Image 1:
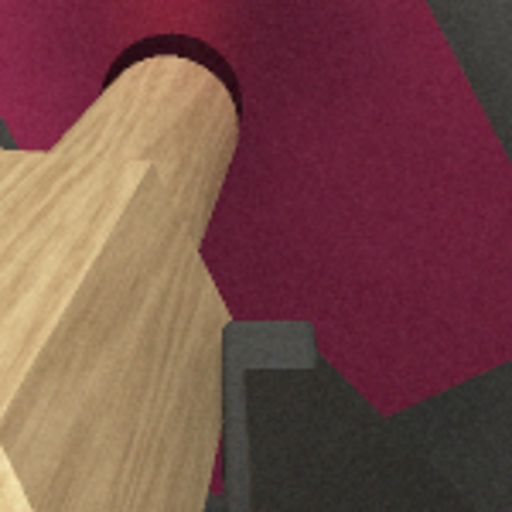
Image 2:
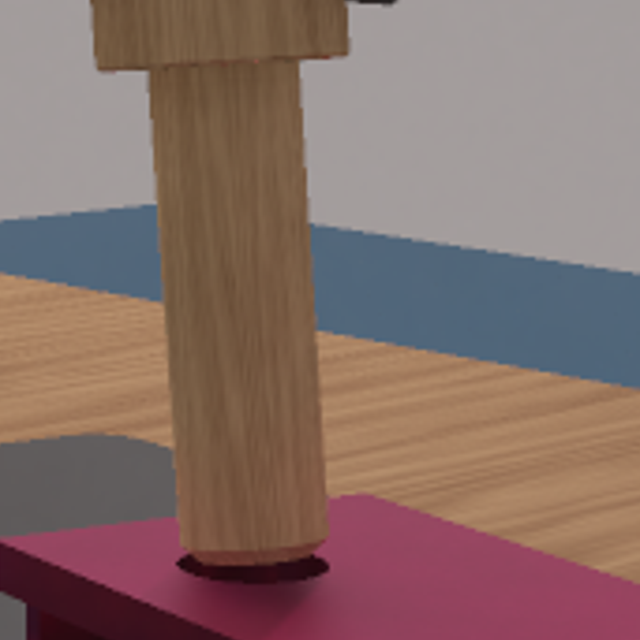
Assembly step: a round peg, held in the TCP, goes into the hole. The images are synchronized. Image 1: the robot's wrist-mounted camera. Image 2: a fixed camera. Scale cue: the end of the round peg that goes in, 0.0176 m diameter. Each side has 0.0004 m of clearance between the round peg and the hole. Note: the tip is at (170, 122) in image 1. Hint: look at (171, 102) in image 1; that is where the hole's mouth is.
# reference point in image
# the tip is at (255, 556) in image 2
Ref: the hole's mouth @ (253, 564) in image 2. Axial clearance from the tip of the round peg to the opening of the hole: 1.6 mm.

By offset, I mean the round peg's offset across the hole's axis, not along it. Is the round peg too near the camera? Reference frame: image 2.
Yes
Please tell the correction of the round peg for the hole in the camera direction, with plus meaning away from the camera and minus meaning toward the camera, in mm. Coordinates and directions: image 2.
+2.0 mm
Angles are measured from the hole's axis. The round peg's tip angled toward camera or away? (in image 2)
toward
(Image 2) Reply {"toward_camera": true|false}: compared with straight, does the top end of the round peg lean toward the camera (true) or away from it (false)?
{"toward_camera": false}
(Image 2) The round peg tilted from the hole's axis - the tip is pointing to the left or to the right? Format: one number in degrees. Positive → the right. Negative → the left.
5
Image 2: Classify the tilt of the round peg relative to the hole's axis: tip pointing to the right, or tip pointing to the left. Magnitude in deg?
right, 5°
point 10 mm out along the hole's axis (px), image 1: (164, 131)
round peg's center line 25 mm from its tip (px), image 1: (133, 183)
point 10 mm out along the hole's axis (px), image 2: (255, 482)
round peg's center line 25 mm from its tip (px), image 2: (242, 346)
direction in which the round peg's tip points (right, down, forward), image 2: [0.06, 0.99, 0.14]
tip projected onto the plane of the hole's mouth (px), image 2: (255, 568)
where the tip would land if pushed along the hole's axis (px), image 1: (171, 117)
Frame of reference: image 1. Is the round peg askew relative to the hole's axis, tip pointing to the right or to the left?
right
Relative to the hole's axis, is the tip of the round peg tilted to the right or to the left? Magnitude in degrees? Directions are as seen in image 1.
right, 6°
